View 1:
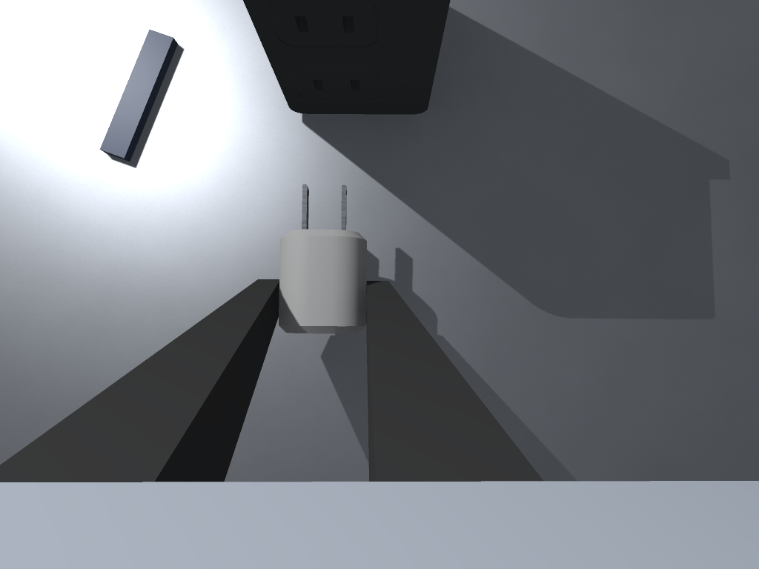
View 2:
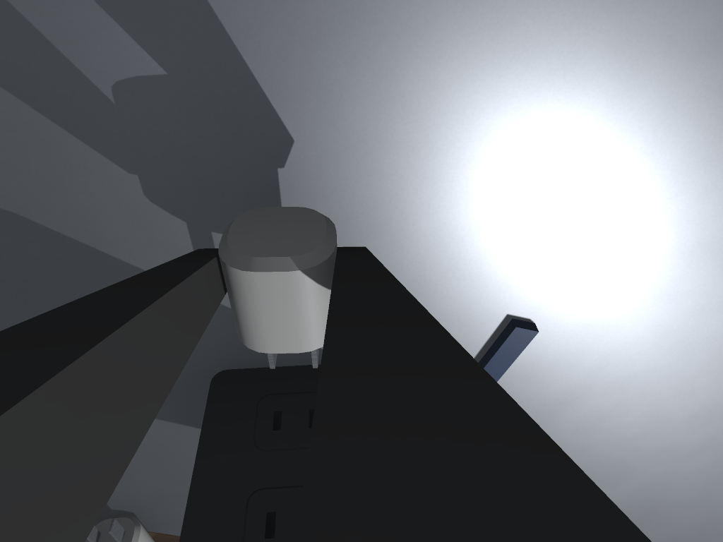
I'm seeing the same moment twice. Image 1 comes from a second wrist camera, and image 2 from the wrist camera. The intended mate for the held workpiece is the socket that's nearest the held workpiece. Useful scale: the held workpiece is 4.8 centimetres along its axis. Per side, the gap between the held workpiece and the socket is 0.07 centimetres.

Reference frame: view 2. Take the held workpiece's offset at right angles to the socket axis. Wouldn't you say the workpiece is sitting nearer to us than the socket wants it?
Yes
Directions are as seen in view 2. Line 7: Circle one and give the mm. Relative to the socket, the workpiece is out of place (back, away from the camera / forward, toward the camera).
Forward, toward the camera, 3.6 mm
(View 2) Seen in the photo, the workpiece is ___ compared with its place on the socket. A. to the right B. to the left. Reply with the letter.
A
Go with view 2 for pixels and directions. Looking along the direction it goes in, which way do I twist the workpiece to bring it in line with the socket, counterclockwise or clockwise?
Twist it 3° counterclockwise.
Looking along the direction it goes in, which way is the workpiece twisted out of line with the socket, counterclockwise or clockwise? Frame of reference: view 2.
It's twisted 3° clockwise out of line.
